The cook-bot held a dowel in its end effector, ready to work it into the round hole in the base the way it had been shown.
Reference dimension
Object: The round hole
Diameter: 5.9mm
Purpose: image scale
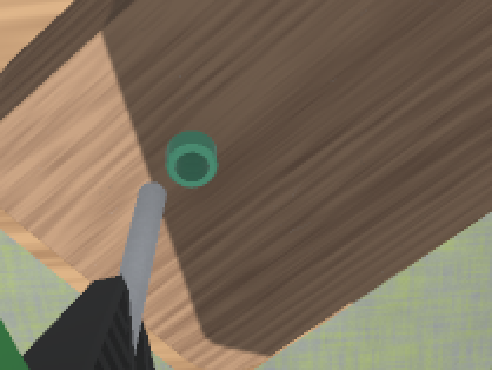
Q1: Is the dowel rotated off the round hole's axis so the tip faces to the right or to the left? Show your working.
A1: Tip at (152, 194)
20 mm back along its center line: (137, 264)
If it were straight, that would be at (150, 265)
The difference has a component of 13.3 px to the left
At about 6.53 px/mm, that's 13.3 / 6.53 = 2.0 mm
Its back end leans asin(2.0 / 20) = 6° that way, so its tip points to the right
Answer: Right

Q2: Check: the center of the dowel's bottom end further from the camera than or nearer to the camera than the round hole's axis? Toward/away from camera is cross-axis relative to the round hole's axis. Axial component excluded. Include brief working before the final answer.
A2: Tip at (152, 194), round hole at (191, 167)
Gap along the axis ≈ 6.1 mm
Pushed straight in, it lands at (153, 174)
Its miss has a component of 7.7 px further from the camera
Scale that way ≈ 4.97 px/mm
Offset = 7.7 / 4.97 = 1.5 mm
Answer: Further
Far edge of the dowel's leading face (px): (152, 206)
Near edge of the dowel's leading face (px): (152, 182)
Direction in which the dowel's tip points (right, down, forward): [0.12, -0.59, 0.80]
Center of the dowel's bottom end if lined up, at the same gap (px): (192, 186)
